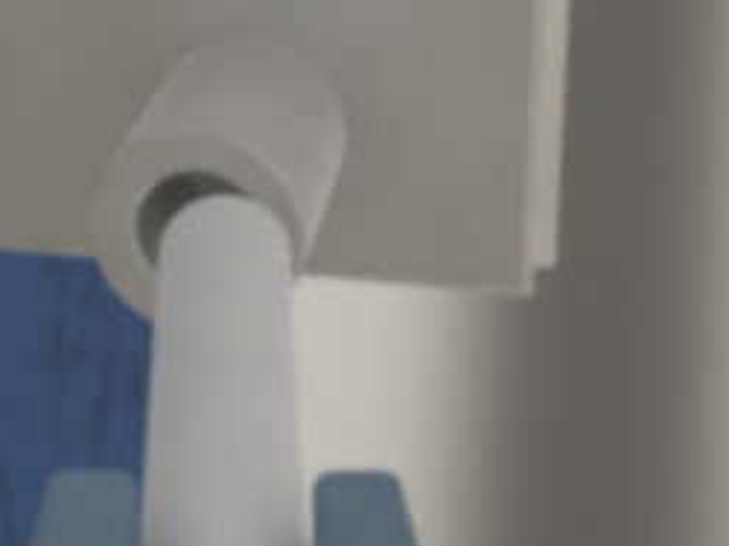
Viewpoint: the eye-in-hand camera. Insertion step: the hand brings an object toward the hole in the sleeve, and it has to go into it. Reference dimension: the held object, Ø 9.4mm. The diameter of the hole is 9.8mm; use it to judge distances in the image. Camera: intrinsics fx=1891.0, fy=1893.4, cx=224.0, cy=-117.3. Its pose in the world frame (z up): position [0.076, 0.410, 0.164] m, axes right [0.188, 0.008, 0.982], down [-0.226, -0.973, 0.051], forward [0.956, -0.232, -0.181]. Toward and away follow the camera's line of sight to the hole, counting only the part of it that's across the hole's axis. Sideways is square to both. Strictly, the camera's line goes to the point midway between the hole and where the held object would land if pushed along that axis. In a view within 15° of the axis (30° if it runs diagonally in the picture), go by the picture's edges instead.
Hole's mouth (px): [196, 235]
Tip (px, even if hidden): [224, 247]
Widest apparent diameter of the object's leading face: 102 px
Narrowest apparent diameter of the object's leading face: 90 px
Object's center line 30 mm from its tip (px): [224, 503]
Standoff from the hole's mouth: 6.7 mm
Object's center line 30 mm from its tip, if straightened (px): [126, 461]
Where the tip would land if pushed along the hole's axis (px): [240, 211]
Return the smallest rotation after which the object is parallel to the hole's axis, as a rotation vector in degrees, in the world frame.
[0, -11, -5]
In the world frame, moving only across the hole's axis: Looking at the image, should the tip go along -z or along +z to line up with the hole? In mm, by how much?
-z, 3.4 mm
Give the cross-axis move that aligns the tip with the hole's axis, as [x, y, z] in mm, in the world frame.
[0.0, -2.2, -3.4]
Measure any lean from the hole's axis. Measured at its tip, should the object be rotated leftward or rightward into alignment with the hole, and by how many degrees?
Rightward, 12°
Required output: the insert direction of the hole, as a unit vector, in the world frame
[1.00, 0.00, 0.00]
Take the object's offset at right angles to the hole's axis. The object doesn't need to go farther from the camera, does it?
Yes, it does.
